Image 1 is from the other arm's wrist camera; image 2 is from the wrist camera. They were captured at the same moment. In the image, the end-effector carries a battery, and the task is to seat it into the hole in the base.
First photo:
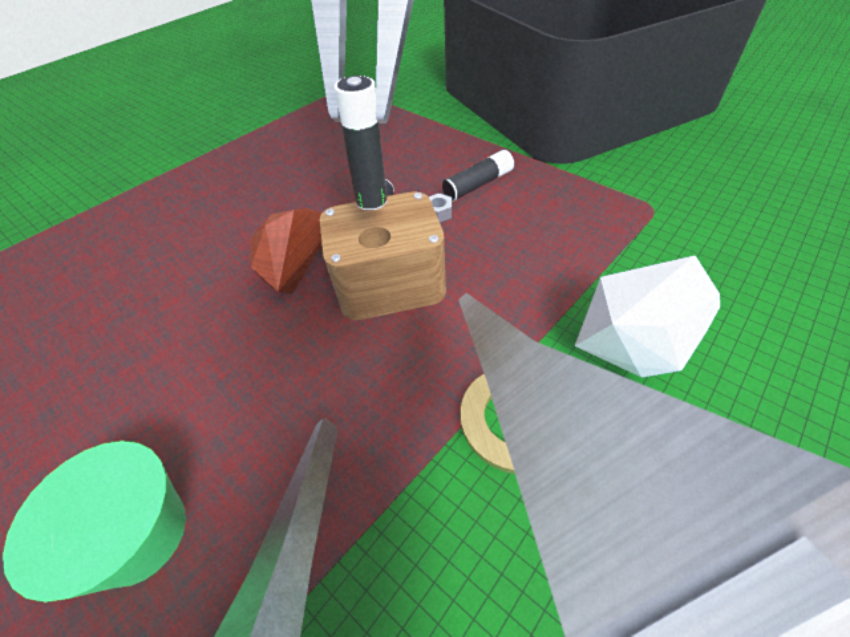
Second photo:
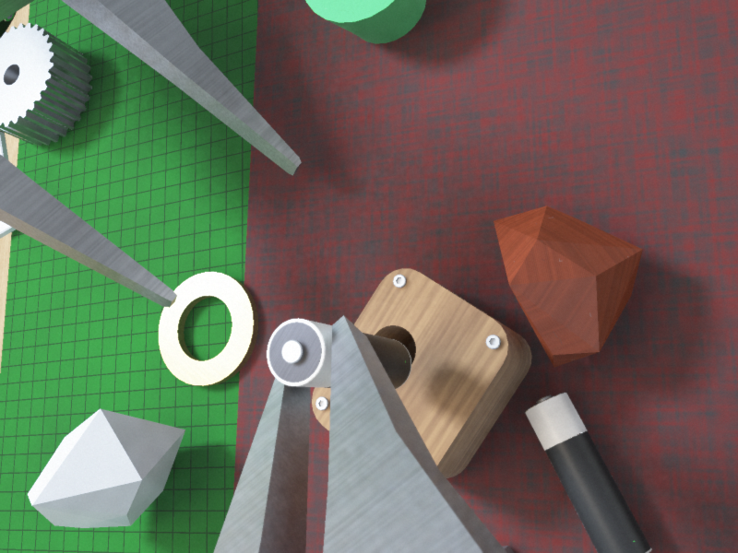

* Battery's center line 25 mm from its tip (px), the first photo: (363, 148)
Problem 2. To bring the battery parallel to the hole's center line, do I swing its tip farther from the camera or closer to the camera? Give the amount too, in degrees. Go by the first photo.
1° closer
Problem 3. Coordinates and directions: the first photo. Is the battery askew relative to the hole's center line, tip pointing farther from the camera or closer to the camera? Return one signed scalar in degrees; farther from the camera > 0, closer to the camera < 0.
1
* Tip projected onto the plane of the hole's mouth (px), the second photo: (406, 368)
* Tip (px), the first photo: (371, 200)
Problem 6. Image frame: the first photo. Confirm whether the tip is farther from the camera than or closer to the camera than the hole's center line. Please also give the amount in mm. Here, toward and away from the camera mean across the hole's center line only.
7.0 mm farther
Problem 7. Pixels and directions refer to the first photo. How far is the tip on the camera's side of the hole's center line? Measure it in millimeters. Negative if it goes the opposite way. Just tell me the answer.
-7.0
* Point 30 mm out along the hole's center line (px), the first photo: (363, 180)
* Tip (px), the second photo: (388, 364)
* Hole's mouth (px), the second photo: (392, 350)
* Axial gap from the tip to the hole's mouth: 15.0 mm
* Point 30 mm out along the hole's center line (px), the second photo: (350, 339)
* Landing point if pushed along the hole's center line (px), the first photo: (376, 227)
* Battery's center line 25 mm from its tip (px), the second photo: (347, 359)
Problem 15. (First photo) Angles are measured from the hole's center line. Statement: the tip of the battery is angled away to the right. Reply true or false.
false
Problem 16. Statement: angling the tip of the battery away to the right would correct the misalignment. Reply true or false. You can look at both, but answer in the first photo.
true
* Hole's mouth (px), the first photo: (374, 237)
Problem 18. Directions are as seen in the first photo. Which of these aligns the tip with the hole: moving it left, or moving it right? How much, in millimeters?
1.7 mm left
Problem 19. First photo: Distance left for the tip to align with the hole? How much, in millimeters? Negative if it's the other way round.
1.7
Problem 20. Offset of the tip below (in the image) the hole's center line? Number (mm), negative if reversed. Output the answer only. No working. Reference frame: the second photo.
4.3
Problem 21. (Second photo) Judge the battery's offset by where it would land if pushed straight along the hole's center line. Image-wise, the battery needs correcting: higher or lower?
Higher
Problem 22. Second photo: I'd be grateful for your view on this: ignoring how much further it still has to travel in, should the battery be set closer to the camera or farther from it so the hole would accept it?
farther
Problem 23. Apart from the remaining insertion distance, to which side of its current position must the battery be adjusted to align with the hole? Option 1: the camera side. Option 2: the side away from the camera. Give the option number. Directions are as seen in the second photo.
2
